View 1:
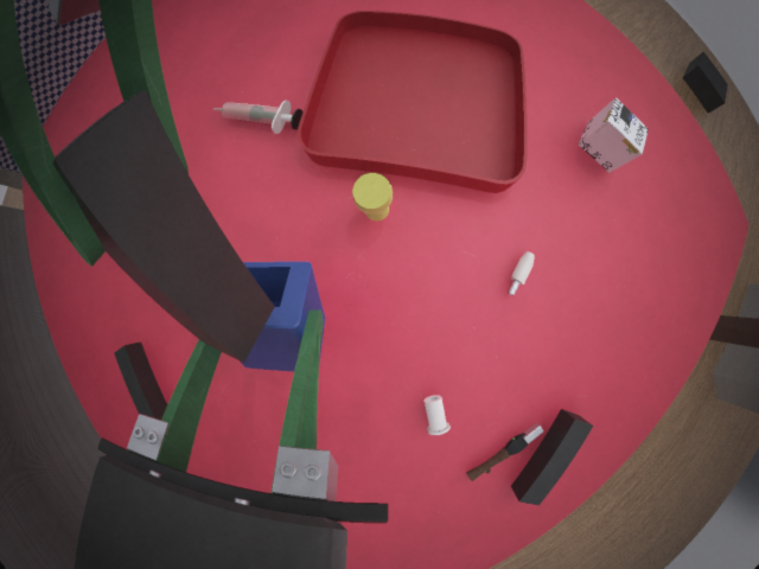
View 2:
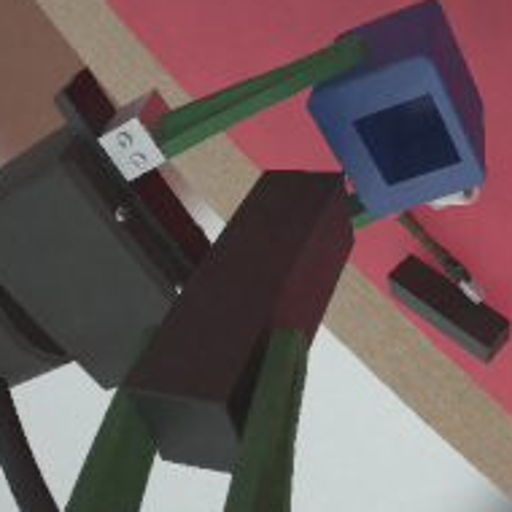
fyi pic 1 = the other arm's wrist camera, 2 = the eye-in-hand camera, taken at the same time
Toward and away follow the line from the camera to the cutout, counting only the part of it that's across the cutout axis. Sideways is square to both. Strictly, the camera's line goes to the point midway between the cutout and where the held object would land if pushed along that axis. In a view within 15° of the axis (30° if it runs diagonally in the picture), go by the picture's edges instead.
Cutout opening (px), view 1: (261, 285)
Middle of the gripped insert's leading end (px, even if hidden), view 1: (237, 325)
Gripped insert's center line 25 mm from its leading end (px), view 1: (200, 287)
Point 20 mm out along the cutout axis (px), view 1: (248, 254)
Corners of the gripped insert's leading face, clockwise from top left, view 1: (232, 294), (273, 308), (244, 362), (203, 341)
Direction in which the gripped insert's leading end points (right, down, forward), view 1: [0.11, 0.60, 0.79]
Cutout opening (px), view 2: (407, 141)
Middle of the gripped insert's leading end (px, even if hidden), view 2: (310, 205)
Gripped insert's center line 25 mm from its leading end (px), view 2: (281, 258)
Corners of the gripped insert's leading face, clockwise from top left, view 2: (267, 170), (343, 171), (353, 239), (281, 236)
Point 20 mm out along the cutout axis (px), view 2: (402, 181)
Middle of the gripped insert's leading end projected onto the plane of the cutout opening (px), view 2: (318, 180)
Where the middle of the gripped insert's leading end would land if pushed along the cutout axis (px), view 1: (248, 342)
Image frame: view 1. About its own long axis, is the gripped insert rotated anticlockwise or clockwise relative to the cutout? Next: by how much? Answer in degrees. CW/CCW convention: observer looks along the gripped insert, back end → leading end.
19° clockwise
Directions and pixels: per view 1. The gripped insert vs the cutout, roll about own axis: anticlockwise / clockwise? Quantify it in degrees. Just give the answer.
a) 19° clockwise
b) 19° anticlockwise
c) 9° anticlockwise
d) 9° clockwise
a
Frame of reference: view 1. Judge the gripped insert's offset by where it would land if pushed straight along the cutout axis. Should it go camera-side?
No.
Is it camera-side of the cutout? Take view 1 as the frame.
Yes.
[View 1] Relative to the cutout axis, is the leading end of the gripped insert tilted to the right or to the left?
Right
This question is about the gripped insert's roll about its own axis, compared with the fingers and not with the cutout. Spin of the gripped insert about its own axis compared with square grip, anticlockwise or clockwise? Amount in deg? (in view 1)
0°
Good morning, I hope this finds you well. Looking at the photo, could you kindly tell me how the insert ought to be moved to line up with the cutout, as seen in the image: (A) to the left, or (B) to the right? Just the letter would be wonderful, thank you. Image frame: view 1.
B
